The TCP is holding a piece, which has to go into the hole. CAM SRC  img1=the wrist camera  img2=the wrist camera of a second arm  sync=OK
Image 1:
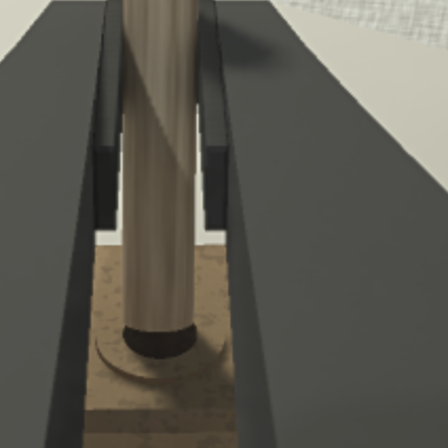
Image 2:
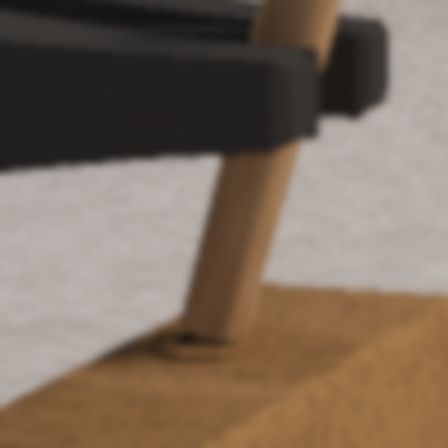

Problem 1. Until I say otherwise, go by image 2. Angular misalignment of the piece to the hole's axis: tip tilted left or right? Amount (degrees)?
17° left
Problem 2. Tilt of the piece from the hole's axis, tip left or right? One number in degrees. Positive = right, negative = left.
-17
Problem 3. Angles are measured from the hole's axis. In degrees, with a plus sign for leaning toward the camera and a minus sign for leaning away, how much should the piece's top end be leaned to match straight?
-12°
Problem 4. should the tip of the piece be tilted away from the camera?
no
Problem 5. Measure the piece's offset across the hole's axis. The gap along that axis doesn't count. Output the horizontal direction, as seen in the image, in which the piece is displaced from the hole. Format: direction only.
right
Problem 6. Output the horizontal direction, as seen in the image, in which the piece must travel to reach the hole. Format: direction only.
left
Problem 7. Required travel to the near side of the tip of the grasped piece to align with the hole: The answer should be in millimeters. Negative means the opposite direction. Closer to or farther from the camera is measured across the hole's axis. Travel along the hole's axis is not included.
0
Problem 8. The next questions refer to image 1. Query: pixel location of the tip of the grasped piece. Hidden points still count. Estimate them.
x=157, y=319
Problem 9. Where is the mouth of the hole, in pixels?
x=160, y=333
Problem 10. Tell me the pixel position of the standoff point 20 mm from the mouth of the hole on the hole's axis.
x=159, y=203
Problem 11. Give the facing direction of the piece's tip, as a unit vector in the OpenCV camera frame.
[-0.01, 0.99, 0.12]
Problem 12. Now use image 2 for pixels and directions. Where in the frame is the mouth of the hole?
x=209, y=337
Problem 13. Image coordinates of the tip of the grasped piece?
x=214, y=323
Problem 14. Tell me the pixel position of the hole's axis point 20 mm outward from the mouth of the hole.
x=199, y=186
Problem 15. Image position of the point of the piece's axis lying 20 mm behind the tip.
x=251, y=184
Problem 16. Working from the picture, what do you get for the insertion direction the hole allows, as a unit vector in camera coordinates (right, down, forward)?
[0.12, 0.91, 0.41]
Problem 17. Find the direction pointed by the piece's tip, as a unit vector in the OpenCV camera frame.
[-0.15, 0.78, 0.61]
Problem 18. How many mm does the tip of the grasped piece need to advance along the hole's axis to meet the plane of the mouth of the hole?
2 mm
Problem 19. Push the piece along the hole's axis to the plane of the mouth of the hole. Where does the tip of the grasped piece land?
x=214, y=336
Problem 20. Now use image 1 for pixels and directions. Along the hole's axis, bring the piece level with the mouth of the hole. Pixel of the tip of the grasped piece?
x=157, y=330
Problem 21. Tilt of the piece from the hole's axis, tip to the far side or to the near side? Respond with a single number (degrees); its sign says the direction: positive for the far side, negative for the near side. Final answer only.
-21
